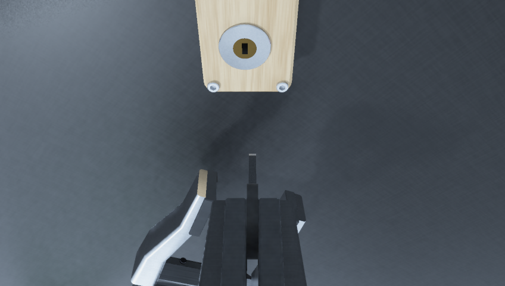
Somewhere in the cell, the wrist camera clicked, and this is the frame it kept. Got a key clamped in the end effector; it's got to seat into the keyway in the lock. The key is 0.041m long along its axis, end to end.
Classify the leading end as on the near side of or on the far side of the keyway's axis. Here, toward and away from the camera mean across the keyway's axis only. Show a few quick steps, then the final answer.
Leading end at [252, 155], keyway at [244, 48]
Gap along the axis ≈ 77.6 mm
Pushed straight in, it lands at [252, 44]
Its miss has a component of 4.5 px to the near side
Scale that way ≈ 1.67 px/mm
Offset = 4.5 / 1.67 = 2.7 mm
So: Near side
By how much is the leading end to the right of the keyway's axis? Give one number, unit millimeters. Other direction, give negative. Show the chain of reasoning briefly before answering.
Leading end at [252, 155], keyway at [244, 48]
Gap along the axis ≈ 77.6 mm
Pushed straight in, it lands at [252, 44]
Its miss has a component of 7.6 px right
Scale that way ≈ 1.93 px/mm
Offset = 7.6 / 1.93 = 3.9 mm
So: 3.9
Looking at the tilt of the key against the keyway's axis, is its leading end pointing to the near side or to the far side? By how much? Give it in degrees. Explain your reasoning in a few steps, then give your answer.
If it were straight, the key would be seen about 48° from end-on
It's seen about 48° from end-on
Its tail end leans 48 - 48 = 0°
So: 0°
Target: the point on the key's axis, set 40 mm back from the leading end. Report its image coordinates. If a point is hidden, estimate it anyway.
[252, 249]
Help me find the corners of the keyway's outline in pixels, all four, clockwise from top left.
[241, 43], [247, 43], [247, 54], [242, 54]
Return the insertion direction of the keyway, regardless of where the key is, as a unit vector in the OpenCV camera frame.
[0.00, -0.72, 0.70]
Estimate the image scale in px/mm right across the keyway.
1.9
